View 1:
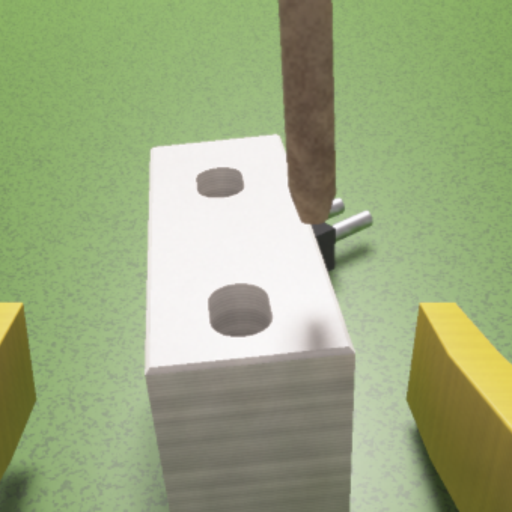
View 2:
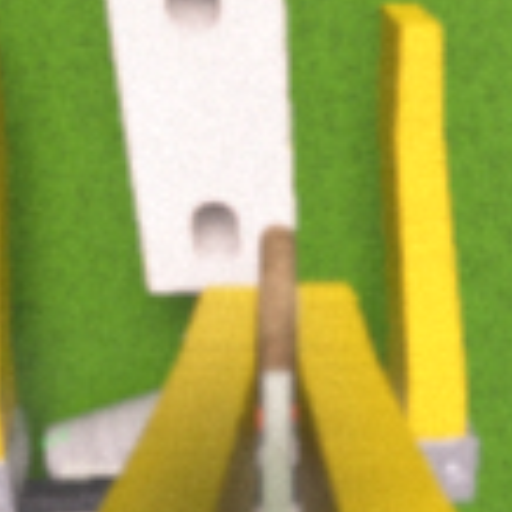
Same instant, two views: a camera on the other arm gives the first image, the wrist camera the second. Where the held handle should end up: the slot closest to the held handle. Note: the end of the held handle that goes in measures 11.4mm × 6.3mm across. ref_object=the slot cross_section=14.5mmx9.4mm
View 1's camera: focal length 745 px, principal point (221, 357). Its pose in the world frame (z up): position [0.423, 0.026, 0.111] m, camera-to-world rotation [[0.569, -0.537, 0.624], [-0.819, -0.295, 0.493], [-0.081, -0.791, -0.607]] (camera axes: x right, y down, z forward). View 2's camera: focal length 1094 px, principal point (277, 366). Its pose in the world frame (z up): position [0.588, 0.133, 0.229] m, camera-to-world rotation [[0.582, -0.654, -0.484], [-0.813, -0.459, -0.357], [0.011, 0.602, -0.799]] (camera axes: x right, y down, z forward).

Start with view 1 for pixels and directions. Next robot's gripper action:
Tilt the held handle's back end 9° closer to the camera, pivoting on its leading end. Roll it 3° counterclockwise, as seen from its back end. Shift the held handle 11.2 mm left and 5.1 mm closer to the camera. Then push it straight in.
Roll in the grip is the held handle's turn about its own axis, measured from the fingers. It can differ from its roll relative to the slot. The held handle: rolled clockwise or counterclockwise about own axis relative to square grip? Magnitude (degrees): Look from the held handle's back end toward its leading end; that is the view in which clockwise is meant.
0°
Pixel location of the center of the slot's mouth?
(239, 308)
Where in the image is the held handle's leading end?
(312, 216)
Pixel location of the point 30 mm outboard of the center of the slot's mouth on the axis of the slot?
(223, 108)
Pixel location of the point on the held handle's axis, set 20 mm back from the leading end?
(307, 69)
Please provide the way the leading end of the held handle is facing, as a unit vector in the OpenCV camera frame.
[0.09, 0.87, 0.48]
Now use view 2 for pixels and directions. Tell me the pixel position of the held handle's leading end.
(277, 245)
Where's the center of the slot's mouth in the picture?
(216, 234)
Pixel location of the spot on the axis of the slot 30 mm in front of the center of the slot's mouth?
(210, 325)
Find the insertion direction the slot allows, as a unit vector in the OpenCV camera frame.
[-0.01, -0.60, 0.80]
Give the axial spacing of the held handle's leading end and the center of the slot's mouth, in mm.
11.8 mm
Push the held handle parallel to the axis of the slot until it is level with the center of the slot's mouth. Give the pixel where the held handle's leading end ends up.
(276, 212)
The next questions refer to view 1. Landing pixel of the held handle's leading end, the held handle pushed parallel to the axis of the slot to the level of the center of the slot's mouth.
(312, 286)
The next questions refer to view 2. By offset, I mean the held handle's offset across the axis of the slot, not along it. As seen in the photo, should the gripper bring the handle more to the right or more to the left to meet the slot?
It should bring it more to the left.
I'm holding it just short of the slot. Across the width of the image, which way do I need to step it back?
To the left.
